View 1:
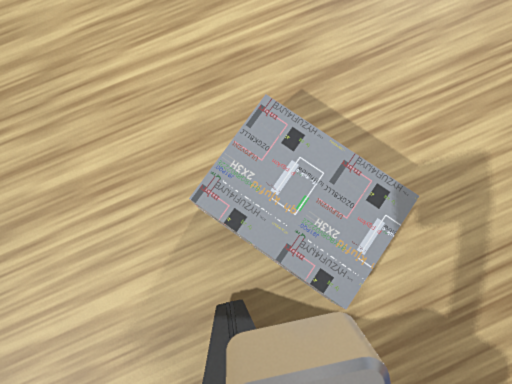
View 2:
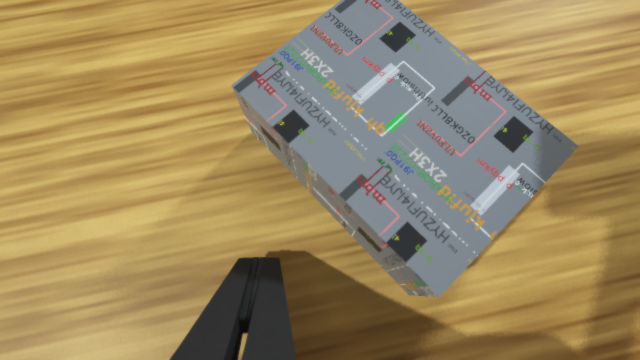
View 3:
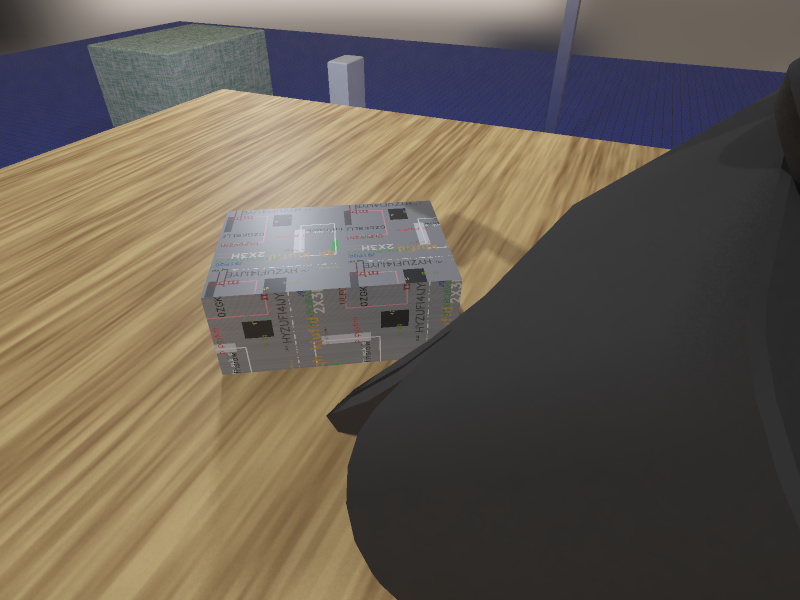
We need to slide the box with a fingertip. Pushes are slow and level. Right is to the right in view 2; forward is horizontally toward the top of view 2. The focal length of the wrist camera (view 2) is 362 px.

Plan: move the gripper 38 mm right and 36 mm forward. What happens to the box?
It slides along with almost no turn.

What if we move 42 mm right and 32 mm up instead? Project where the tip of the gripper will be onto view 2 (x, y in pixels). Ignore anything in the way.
(385, 255)
